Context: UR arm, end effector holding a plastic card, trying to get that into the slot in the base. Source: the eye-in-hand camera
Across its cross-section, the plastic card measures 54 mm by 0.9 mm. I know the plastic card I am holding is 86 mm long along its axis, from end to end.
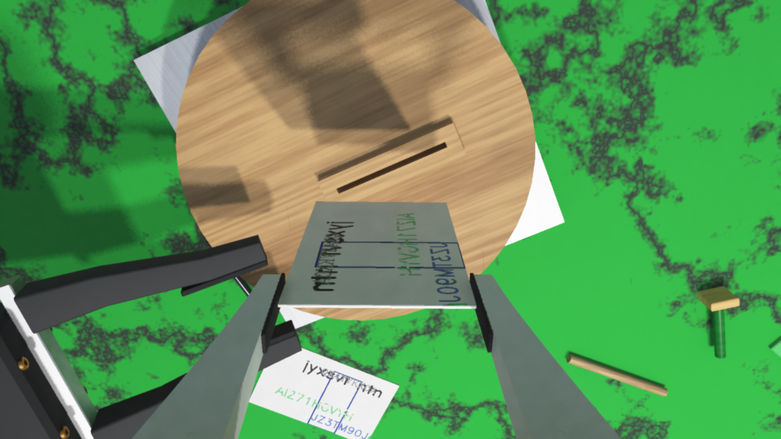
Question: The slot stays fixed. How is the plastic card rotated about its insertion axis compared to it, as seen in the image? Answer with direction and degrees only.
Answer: clockwise 24 degrees

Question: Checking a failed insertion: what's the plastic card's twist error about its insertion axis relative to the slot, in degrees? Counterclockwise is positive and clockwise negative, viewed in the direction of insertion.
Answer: -24°

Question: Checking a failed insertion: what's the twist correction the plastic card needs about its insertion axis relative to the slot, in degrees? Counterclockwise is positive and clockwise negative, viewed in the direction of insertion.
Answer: 24°

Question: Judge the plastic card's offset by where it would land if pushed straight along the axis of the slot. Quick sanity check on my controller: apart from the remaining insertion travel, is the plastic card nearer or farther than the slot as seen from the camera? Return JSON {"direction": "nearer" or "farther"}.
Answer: {"direction": "farther"}

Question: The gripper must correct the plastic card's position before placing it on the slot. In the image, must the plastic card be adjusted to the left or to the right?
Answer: To the right

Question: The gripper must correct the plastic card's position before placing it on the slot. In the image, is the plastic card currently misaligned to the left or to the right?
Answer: To the left
